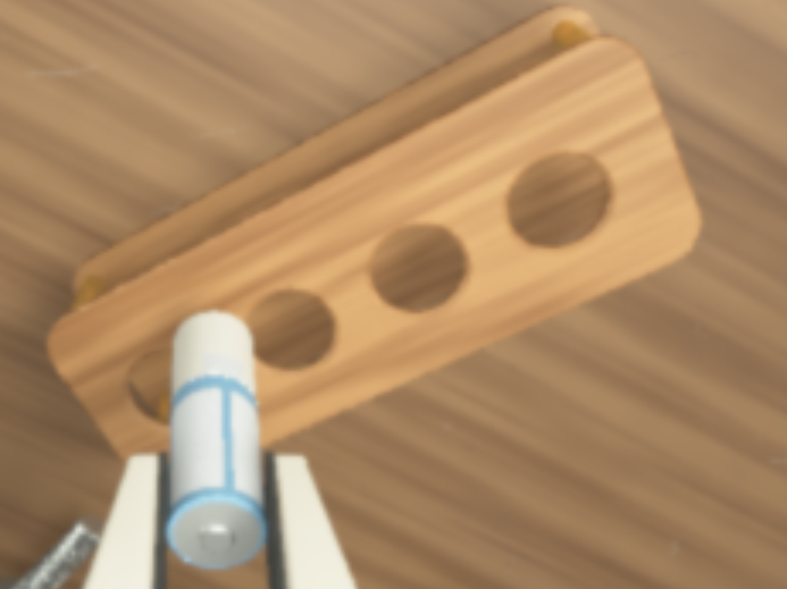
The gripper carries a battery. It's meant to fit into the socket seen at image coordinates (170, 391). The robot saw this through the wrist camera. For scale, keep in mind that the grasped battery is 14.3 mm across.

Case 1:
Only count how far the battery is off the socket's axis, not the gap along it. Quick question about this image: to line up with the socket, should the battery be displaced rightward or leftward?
It should be displaced leftward.
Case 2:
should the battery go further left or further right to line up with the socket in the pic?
further left
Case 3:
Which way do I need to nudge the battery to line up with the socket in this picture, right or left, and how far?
Left, 6 mm
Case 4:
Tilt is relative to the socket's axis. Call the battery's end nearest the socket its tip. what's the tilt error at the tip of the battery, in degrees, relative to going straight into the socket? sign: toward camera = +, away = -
+5.8°
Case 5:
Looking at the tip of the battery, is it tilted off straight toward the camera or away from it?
Toward
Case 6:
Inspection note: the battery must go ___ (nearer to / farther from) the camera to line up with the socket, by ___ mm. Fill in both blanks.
Farther from, 17 mm
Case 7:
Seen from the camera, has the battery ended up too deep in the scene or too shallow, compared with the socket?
Too shallow
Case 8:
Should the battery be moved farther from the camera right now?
Yes
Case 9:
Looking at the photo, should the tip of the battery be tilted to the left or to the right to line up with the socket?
To the right.
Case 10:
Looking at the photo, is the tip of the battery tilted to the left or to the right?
To the left.
